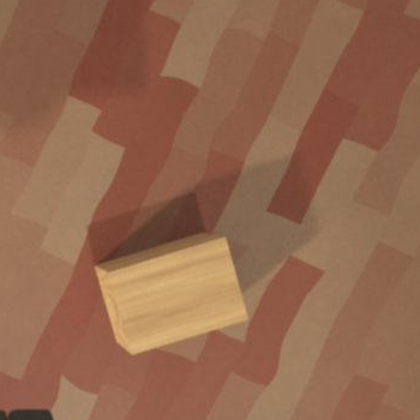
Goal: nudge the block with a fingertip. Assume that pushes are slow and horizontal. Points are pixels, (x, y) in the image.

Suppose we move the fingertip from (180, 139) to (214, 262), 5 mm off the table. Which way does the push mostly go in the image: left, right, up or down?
down

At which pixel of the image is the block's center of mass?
(168, 291)

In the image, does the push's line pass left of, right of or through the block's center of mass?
Right of it

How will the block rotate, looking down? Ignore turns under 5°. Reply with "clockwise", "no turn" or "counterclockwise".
clockwise
